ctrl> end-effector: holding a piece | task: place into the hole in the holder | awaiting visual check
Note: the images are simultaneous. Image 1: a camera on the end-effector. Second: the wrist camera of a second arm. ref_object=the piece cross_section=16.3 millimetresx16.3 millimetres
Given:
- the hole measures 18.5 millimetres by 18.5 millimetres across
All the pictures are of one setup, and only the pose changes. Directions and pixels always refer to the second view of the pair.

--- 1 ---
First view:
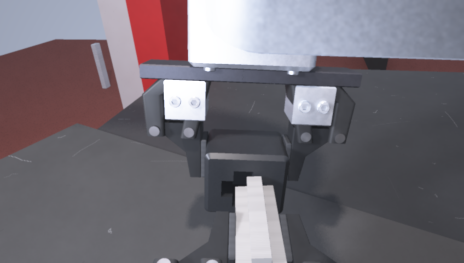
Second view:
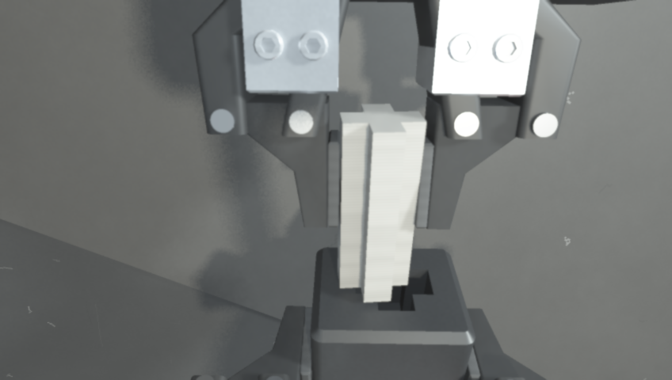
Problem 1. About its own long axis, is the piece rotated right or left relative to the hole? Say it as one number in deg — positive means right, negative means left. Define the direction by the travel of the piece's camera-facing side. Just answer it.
5

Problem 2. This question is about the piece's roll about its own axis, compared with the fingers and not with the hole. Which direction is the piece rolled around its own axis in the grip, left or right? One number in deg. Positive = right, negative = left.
5

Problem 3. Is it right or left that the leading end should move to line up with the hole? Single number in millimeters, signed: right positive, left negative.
5

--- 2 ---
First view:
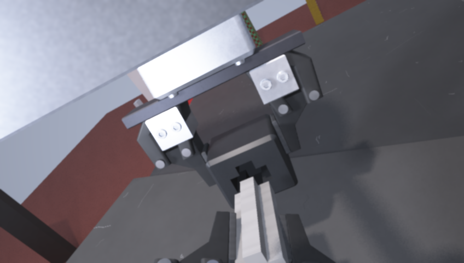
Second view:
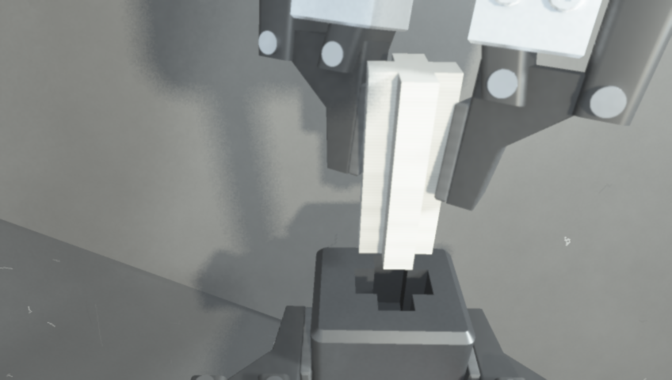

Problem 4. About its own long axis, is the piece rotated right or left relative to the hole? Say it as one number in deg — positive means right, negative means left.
0

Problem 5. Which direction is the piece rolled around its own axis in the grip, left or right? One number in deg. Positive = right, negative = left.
29

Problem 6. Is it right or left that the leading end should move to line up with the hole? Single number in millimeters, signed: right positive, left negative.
1

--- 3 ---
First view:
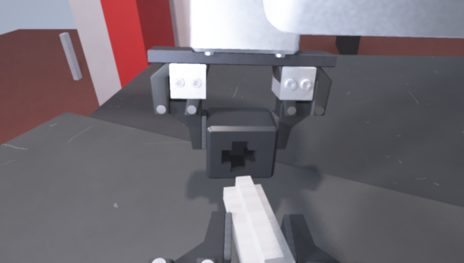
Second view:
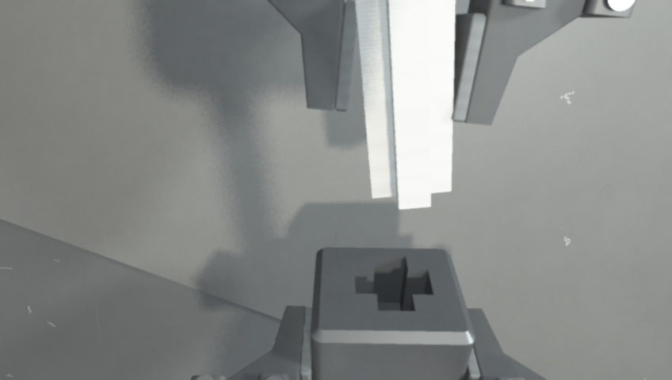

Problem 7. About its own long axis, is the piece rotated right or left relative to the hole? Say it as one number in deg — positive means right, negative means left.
0

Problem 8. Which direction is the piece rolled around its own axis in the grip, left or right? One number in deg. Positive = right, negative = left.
0

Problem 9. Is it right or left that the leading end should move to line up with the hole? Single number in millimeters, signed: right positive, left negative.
-1

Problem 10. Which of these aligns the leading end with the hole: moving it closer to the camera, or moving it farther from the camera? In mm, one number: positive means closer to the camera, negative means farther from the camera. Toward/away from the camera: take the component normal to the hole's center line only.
2
